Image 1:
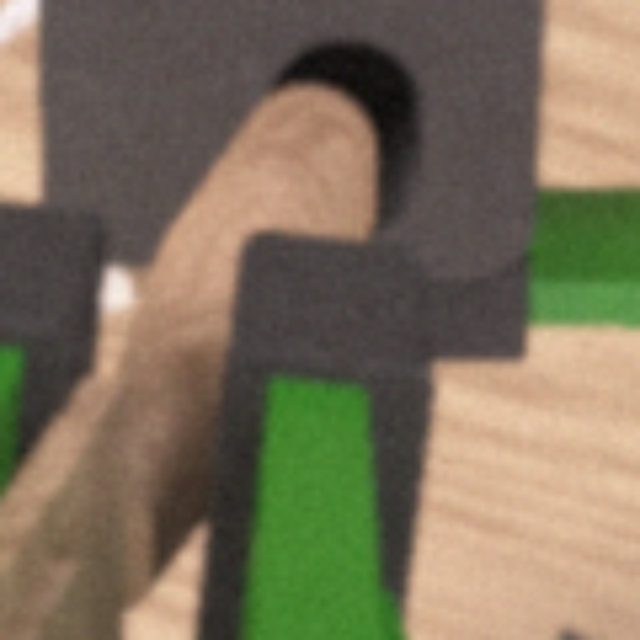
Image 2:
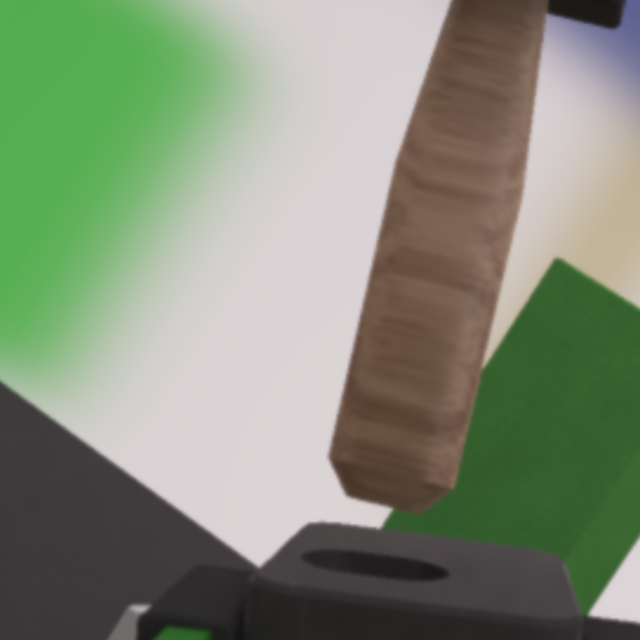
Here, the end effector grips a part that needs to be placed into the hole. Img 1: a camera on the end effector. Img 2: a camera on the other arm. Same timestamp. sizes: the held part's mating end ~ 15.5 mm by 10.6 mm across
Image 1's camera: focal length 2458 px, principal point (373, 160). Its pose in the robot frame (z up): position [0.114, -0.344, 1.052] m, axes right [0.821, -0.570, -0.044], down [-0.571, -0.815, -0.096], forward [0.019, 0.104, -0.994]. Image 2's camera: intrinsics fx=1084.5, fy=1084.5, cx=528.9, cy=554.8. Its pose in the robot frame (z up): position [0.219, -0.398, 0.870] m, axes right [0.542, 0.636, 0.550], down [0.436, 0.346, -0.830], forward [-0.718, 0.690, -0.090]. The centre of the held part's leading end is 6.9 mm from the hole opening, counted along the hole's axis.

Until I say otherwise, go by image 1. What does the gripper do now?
Swing the part's tail end 6° right and 6° farther from the camera, pivoting on its leading end. Move the part 2 mm right. Then push it straight in.
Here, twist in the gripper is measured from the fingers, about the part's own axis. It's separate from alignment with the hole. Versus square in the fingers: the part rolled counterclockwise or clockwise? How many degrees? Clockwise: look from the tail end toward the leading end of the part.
counterclockwise, 5°
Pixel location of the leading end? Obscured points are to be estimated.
(314, 169)
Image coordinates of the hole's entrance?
(344, 140)
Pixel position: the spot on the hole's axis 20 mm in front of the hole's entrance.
(340, 228)
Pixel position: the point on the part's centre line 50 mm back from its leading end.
(206, 368)
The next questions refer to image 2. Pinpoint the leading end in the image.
(383, 504)
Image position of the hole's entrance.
(375, 564)
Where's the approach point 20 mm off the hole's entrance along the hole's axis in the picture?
(395, 397)
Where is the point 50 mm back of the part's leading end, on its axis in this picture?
(480, 89)
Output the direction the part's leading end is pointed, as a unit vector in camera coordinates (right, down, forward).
[-0.24, 0.97, 0.07]
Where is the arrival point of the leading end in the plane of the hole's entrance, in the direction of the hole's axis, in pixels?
(376, 560)
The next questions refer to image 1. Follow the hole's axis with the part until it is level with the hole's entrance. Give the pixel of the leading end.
(316, 141)
